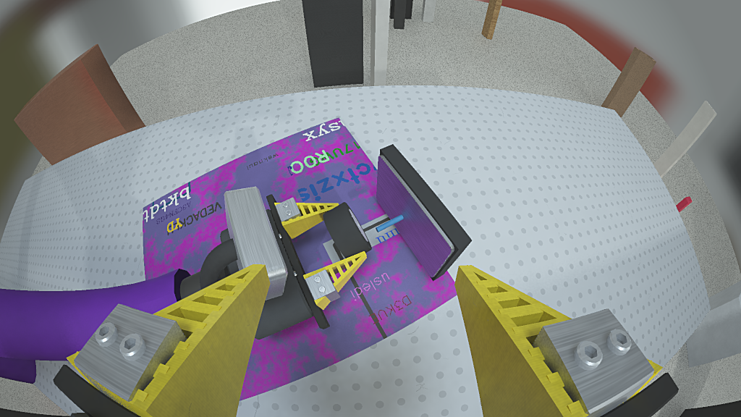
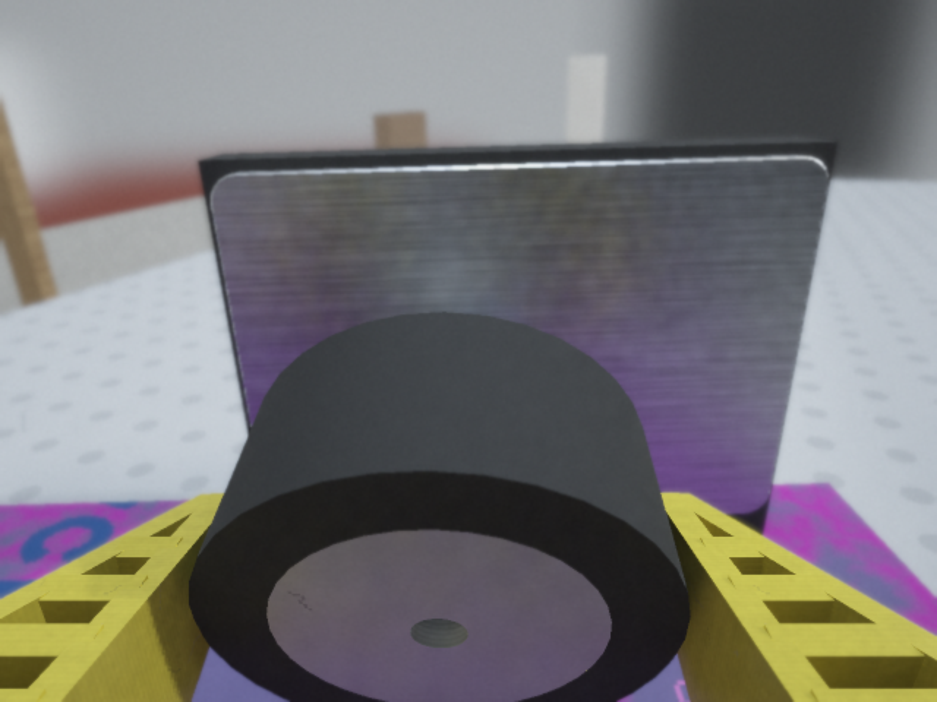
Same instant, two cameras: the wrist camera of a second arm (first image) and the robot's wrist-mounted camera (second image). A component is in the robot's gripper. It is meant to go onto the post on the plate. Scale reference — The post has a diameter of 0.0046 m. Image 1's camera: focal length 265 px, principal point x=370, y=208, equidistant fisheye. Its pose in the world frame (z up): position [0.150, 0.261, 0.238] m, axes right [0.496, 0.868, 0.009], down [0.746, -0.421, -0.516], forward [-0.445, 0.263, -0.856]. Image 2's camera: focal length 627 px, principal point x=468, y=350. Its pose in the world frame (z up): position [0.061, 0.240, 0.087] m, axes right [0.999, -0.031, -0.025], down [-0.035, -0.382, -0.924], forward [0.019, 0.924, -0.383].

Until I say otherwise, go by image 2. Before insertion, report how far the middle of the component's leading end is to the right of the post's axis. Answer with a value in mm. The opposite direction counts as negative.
-6.1
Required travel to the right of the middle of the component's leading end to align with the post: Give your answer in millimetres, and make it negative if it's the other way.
+6.1
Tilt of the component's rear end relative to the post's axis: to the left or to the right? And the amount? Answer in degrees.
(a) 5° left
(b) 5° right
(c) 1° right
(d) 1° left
a
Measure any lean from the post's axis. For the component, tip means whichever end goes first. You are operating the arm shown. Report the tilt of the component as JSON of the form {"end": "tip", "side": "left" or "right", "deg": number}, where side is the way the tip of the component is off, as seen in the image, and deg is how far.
{"end": "tip", "side": "right", "deg": 5}
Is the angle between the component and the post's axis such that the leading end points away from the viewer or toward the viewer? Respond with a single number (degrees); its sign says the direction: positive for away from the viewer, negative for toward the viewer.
-15
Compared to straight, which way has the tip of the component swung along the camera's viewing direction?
Toward the camera
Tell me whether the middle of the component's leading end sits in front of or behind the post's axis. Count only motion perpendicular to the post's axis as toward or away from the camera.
in front
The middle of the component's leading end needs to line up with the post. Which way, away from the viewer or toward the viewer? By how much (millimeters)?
away, 10.6 mm
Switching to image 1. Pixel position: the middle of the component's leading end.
x=358, y=225
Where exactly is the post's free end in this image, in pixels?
x=376, y=230
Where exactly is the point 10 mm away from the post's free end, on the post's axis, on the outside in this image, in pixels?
x=366, y=235
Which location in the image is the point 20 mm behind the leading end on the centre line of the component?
x=337, y=237
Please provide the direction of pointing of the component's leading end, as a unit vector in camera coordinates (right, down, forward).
[0.87, -0.50, 0.00]
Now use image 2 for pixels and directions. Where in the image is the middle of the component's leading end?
x=449, y=465
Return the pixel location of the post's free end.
x=498, y=472
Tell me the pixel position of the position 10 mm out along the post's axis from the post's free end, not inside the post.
x=504, y=516
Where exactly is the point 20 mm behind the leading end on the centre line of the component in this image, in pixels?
x=439, y=631
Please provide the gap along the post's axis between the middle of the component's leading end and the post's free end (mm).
13.6 mm
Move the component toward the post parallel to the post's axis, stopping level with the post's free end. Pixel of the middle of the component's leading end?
x=449, y=410
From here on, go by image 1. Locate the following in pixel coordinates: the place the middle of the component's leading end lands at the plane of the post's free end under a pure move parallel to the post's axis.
x=373, y=218
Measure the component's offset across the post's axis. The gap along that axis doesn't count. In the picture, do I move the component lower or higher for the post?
Move it lower in the picture.
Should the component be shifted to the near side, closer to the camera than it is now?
No
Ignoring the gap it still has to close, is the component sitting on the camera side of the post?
Yes
